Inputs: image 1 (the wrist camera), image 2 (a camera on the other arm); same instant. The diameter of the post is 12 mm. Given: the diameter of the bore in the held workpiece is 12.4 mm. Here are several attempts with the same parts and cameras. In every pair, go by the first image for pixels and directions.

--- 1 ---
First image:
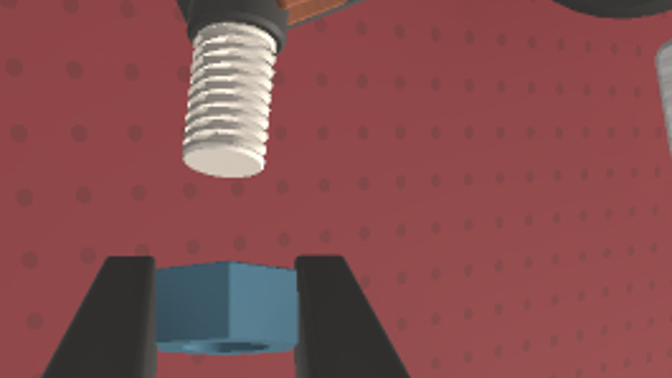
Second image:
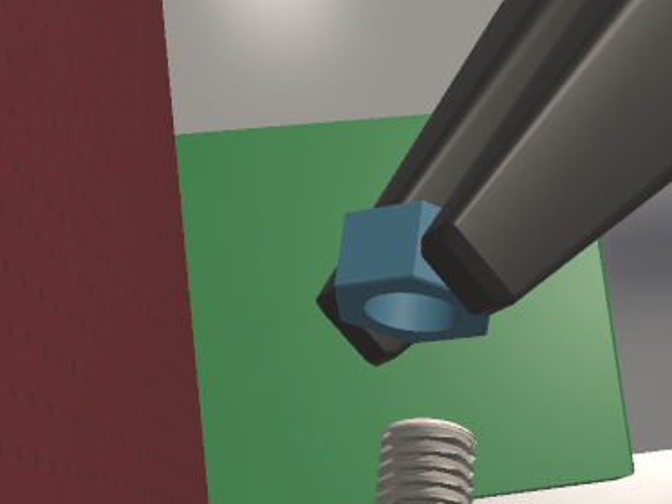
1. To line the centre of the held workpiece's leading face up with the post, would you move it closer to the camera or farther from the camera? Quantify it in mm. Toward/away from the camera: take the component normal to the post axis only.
closer, 4.9 mm
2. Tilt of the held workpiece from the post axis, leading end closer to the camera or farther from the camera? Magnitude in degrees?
closer, 2 degrees
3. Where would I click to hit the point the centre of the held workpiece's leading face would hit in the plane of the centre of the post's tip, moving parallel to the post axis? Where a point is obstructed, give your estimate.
[235, 177]

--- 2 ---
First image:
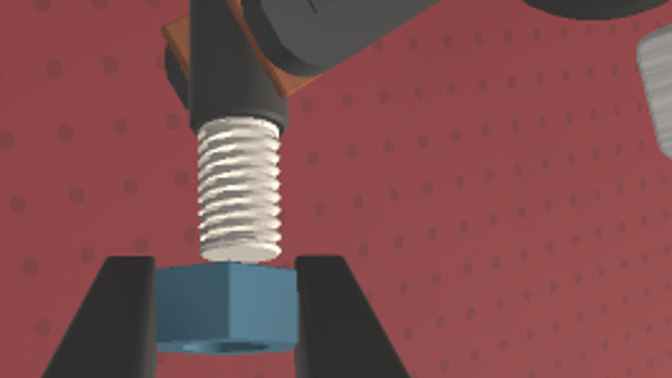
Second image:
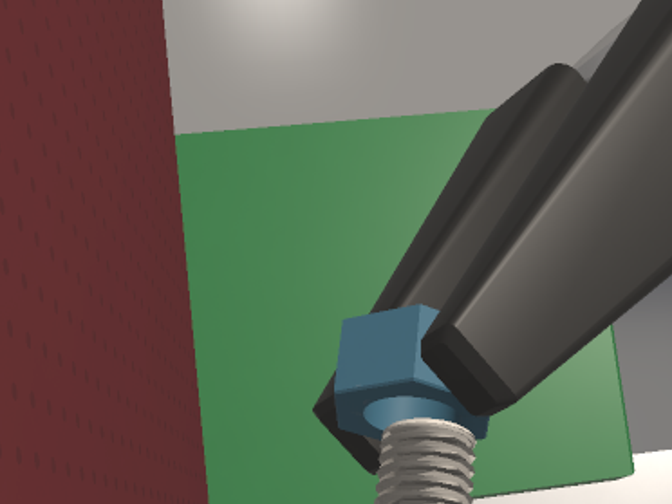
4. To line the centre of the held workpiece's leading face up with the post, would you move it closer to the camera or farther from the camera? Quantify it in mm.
closer, 1.3 mm
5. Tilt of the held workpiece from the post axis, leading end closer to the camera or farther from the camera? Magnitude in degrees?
0 degrees
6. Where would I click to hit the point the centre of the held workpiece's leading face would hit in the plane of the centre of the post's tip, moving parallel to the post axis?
[225, 257]

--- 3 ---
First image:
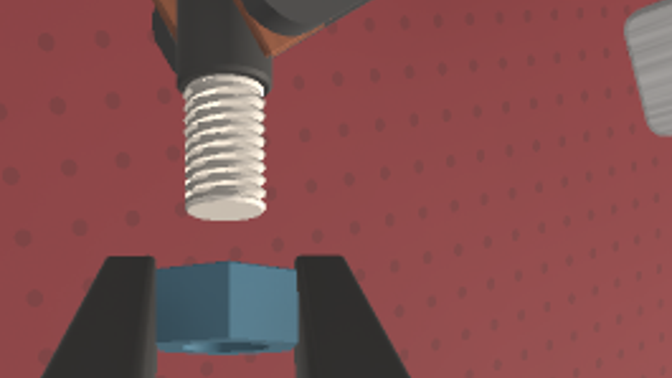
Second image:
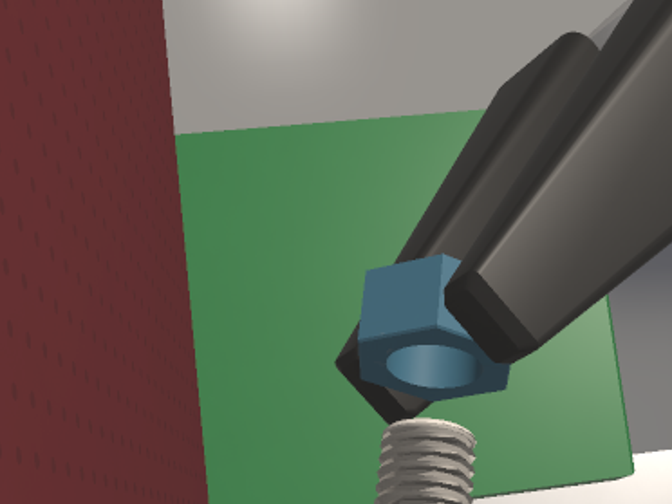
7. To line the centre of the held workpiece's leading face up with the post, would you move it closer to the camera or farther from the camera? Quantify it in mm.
0.0 mm
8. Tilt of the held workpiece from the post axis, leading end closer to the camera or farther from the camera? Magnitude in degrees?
0 degrees
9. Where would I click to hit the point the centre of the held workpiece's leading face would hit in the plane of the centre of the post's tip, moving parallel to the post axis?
[225, 211]
